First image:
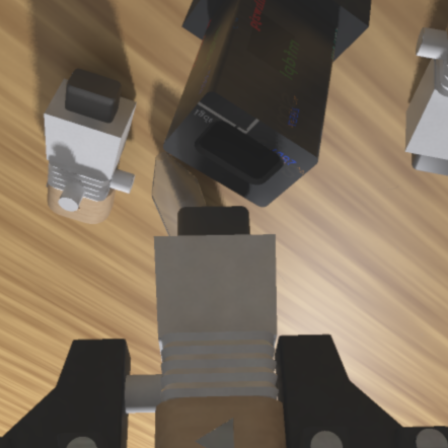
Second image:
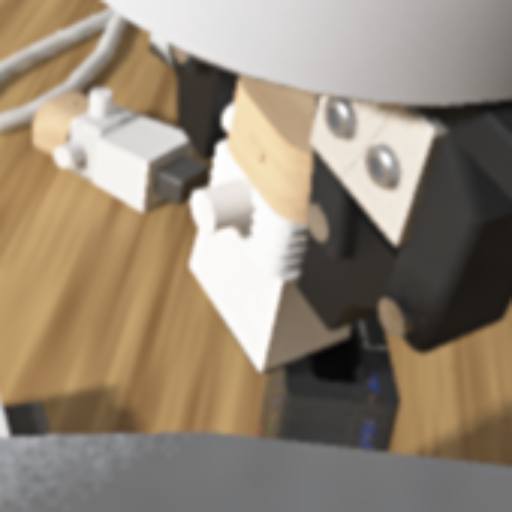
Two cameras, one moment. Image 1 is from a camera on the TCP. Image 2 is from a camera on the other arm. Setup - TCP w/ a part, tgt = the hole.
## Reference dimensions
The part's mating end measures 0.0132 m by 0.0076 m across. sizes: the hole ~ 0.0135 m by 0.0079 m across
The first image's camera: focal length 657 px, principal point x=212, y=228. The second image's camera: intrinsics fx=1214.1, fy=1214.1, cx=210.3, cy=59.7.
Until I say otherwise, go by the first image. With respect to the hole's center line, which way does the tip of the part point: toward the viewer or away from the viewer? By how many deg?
6° toward
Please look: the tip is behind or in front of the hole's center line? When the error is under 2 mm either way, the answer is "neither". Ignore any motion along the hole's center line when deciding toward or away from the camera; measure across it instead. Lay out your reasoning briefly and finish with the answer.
The first image: tip at x=213, y=217, hole at x=238, y=154
The second image: tip at x=259, y=336, hole at x=336, y=351
Let g be the gap along the axis, d the offset away from the first image's camera, and s the offset to the right in the first image
s ≈ -1.5 mm
In the first image it looks 12.5 mm out along the axis: 0.7 g + 0.72 d + 0.01 s = 12.5
In the second image it looks -0.4 mm out along the axis: 0.8 g - 0.35 d - 0.49 s = -0.4
Solving: g = 4.3 mm, d = 13.2 mm
Final answer: behind
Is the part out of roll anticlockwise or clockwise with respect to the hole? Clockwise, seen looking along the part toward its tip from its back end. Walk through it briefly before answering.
Across its tip, its midline runs from x=179, y=217 to x=246, y=216
Matched to the hole, that would run from x=183, y=208 to x=241, y=225
So it's rolled about 31° anticlockwise
Final answer: anticlockwise
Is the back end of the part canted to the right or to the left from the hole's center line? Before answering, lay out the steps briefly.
Tip at x=213, y=217
30 mm back along its center line: x=217, y=371
If it were straight, that would be at x=174, y=357
The difference has a component of 45.7 px to the right
At about 6.23 px/mm, that's 45.7 / 6.23 = 7.3 mm
Its back end leans asin(7.3 / 30) = 14° that way, so its tip points to the left
Final answer: right
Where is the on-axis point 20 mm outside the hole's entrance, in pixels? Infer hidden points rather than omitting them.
x=216, y=240
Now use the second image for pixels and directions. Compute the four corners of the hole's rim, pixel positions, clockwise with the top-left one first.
x=308, y=322, x=356, y=327, x=366, y=381, x=315, y=377
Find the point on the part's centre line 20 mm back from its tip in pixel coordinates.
x=279, y=249
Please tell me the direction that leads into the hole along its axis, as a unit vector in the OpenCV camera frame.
[-0.12, 0.90, 0.42]
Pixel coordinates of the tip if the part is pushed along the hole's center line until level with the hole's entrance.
x=255, y=358
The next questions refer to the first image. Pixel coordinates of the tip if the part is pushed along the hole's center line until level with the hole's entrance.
x=217, y=200
